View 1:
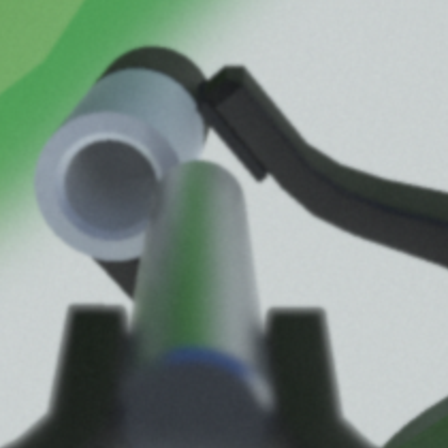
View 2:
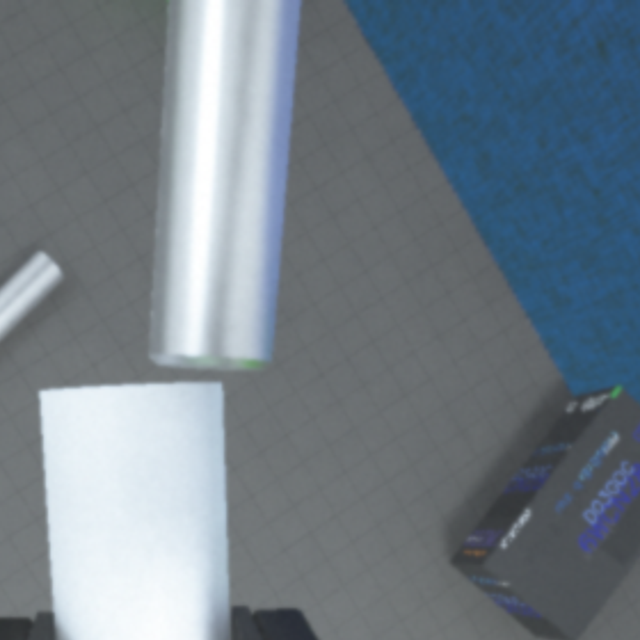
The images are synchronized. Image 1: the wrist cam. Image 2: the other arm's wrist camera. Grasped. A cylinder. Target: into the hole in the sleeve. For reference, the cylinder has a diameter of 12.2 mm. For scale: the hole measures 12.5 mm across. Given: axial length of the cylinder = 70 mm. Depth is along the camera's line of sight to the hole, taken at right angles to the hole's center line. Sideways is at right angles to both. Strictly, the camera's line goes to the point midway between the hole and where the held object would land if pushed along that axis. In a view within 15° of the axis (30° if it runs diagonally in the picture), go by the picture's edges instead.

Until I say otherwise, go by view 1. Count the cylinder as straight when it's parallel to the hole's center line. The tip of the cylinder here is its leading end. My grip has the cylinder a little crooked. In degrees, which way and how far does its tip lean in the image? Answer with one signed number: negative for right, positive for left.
3°

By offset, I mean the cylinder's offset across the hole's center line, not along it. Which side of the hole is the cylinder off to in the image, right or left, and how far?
Right, 11 mm

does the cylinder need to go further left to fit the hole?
yes

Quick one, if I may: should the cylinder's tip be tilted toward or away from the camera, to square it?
Toward

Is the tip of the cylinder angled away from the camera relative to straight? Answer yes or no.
yes
